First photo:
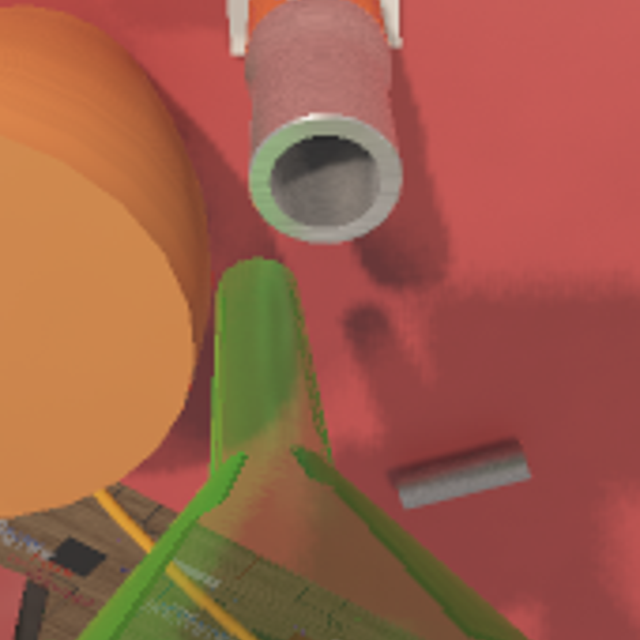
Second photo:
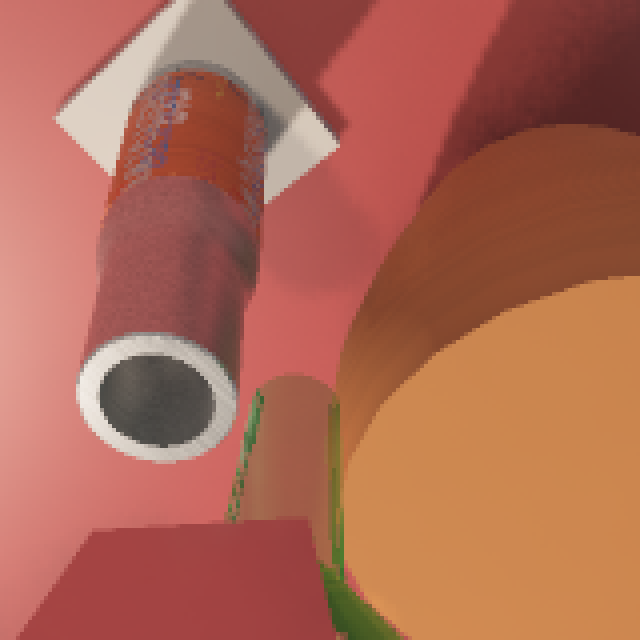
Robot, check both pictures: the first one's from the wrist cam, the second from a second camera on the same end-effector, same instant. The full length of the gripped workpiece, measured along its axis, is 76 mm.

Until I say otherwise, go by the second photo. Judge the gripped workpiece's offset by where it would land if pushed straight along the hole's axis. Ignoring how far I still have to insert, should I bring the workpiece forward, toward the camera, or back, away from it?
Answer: I should bring it back.

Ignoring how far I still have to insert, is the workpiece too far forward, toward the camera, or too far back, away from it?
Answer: It's too far forward.

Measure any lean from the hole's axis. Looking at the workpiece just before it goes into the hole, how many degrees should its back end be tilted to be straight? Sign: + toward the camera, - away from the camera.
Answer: -3°

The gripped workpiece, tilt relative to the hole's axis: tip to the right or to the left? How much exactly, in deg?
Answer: Right, 3 deg

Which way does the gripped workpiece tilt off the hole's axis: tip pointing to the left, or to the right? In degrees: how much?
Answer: Right, 3 deg
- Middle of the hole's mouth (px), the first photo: (325, 182)
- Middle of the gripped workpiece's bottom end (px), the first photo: (257, 291)
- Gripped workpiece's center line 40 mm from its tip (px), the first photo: (277, 542)
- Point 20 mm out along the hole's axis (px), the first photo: (331, 277)
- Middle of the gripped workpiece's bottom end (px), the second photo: (295, 412)
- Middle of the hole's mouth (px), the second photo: (157, 402)
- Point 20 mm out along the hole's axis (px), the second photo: (141, 507)
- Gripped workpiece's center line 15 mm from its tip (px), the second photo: (288, 486)
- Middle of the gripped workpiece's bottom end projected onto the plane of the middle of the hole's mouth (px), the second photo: (295, 392)
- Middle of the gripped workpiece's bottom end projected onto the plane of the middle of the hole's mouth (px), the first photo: (258, 272)
